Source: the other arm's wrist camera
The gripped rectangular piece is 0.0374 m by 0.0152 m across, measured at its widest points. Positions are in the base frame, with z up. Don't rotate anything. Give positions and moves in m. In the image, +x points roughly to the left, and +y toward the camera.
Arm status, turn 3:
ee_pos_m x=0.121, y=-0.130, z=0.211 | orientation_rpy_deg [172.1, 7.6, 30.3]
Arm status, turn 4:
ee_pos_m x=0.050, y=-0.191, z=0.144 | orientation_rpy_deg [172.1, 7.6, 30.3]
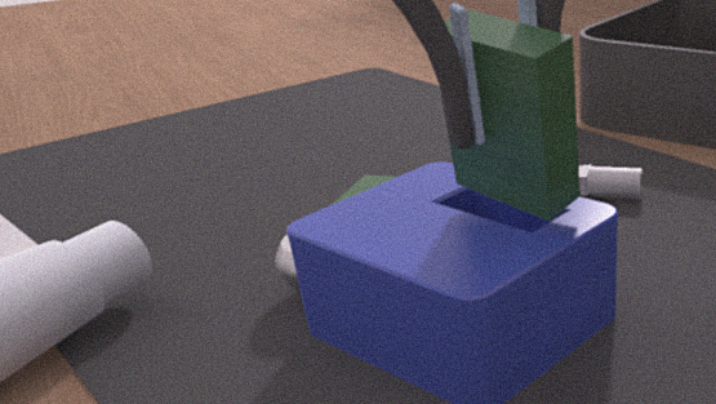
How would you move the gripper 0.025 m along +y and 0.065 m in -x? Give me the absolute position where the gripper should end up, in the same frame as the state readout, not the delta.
x=-0.015, y=-0.166, z=0.144
